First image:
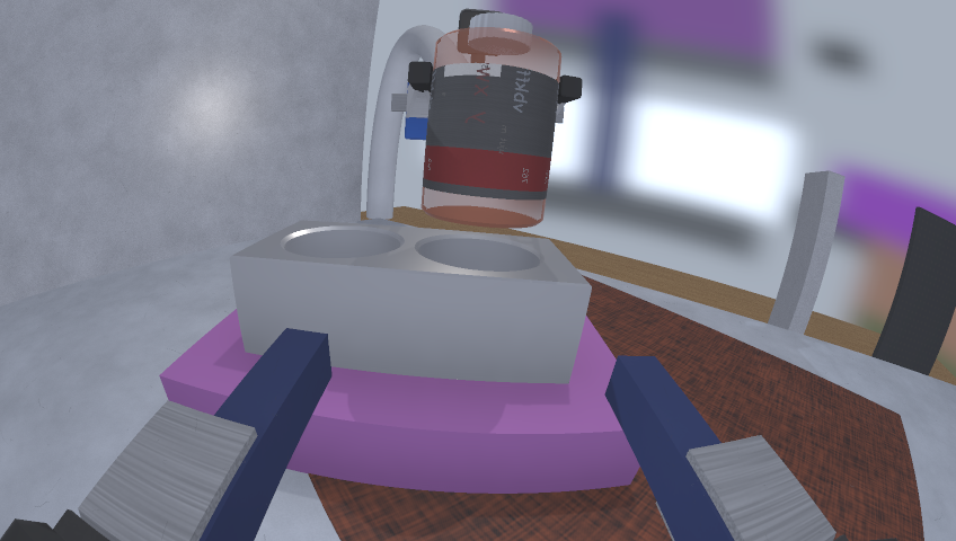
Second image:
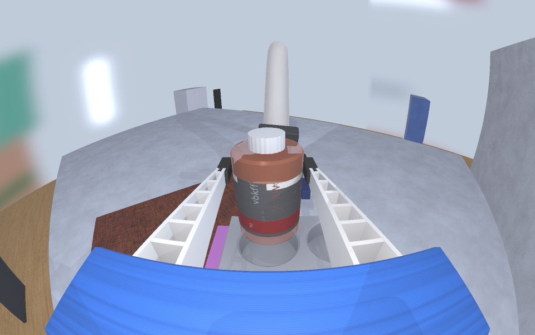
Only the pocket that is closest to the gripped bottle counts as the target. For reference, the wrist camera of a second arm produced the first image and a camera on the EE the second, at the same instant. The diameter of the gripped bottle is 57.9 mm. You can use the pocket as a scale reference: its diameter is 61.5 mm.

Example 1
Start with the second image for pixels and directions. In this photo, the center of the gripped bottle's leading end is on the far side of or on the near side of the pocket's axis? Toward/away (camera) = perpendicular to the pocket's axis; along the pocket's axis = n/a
far side
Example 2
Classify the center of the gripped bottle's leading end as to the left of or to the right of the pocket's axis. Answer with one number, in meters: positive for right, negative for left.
0.0013
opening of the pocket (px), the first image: (479, 249)
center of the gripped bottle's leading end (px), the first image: (482, 215)
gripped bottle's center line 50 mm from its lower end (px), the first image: (492, 110)
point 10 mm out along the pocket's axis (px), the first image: (481, 230)
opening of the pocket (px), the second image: (268, 241)
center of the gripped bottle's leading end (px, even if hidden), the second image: (269, 224)
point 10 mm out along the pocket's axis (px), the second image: (268, 234)
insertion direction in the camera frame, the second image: [0.03, 0.89, 0.45]
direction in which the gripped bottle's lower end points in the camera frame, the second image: [0.03, 0.89, 0.45]
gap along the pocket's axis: 0.0185 m
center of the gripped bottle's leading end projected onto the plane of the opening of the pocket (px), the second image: (269, 237)
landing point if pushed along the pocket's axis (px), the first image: (478, 252)
